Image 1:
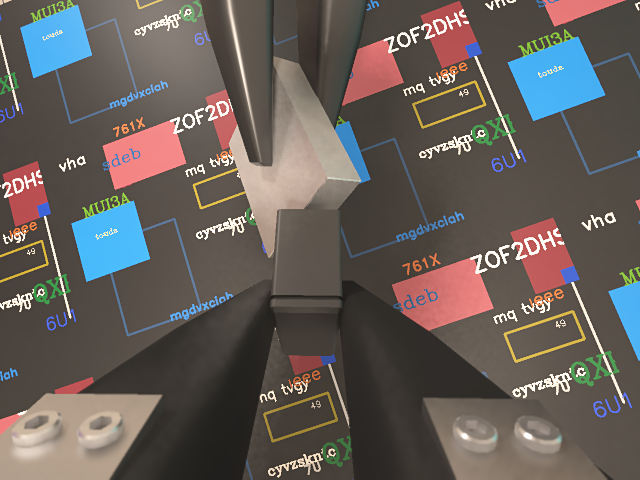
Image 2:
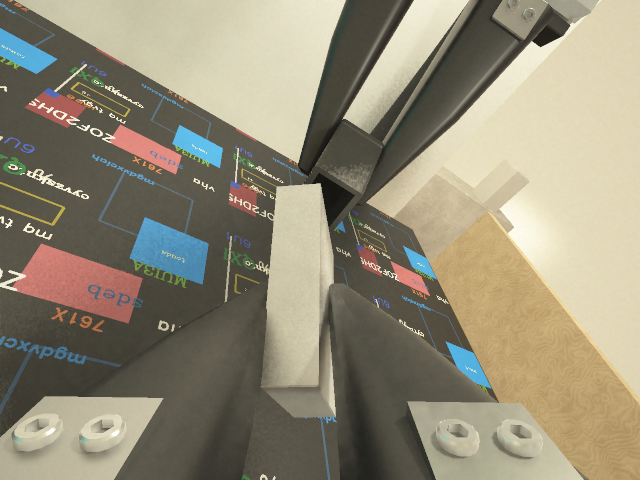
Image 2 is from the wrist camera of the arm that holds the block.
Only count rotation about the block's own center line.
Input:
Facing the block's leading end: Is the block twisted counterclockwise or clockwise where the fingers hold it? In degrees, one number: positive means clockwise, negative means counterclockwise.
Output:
8
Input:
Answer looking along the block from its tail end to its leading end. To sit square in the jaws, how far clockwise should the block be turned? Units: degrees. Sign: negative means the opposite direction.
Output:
8
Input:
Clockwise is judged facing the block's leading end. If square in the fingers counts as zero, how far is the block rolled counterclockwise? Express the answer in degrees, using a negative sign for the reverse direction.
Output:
-8
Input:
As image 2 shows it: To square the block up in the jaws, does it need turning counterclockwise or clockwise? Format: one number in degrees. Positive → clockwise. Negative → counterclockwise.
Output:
8
